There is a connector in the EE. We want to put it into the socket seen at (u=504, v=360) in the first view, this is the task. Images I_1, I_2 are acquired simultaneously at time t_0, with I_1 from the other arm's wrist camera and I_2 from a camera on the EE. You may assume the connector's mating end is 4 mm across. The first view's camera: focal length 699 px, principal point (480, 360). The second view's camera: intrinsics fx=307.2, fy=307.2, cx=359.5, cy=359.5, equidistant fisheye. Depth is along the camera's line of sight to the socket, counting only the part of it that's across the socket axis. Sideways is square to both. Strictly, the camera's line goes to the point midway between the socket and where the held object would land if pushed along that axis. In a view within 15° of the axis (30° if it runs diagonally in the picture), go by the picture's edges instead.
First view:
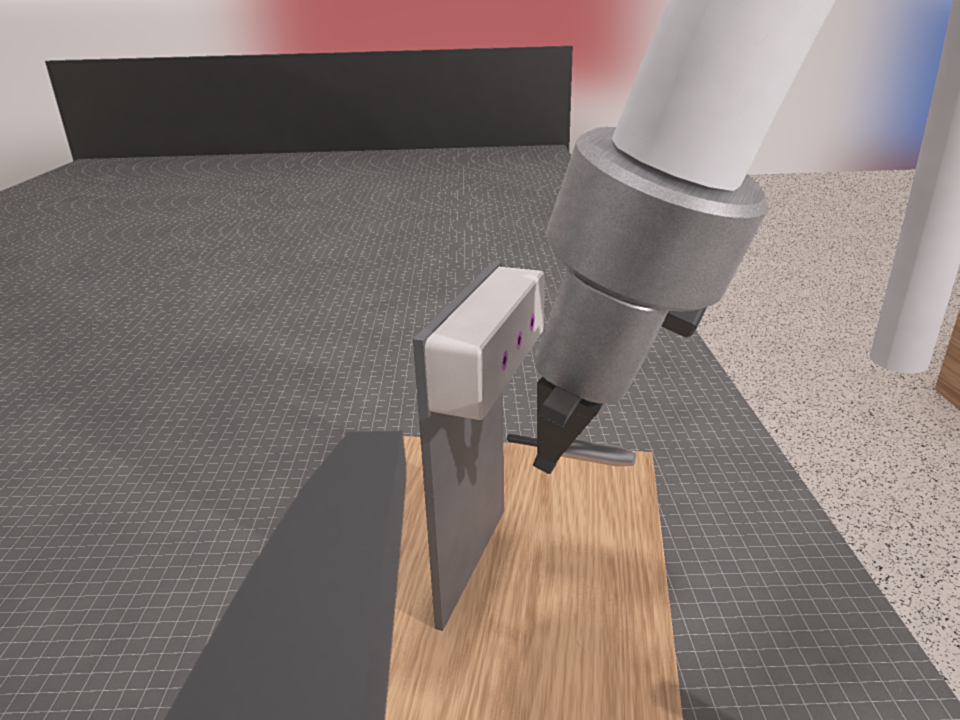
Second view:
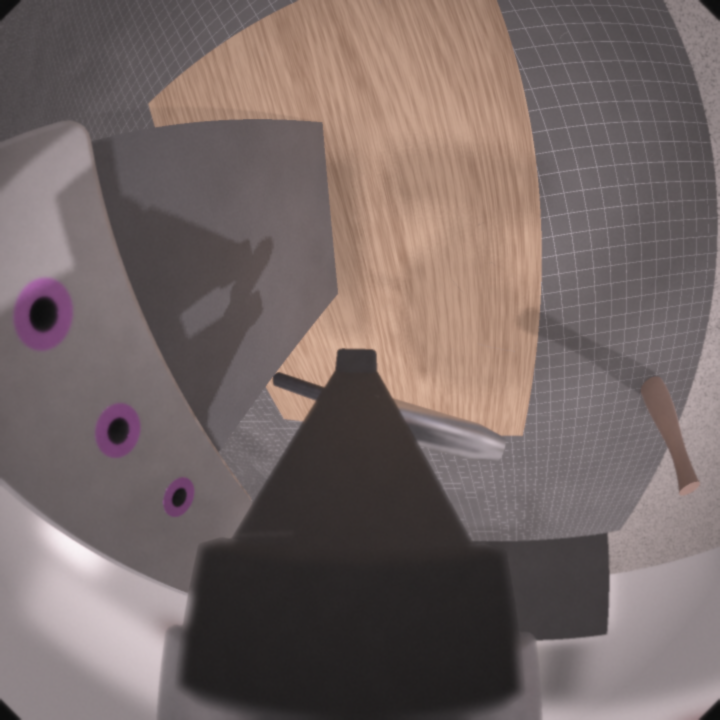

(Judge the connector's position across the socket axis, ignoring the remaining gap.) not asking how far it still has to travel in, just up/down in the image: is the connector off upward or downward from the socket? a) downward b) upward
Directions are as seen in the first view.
a
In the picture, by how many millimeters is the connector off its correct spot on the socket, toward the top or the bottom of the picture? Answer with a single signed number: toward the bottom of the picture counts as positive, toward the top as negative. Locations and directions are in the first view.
+34.3 mm
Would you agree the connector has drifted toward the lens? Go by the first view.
No
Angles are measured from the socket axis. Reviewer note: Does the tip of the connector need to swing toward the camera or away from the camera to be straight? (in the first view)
The tip needs to swing 6.2° toward the camera.
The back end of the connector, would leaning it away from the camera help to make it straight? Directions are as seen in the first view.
Yes
